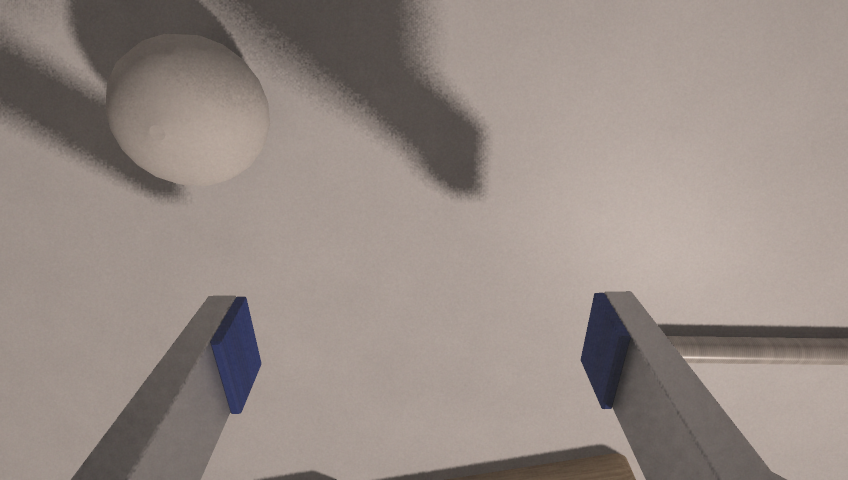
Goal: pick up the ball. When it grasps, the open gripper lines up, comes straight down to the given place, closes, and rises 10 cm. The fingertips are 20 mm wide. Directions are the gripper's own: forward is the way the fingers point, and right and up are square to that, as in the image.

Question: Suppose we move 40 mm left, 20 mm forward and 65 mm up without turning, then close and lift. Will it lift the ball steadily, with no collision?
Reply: No.
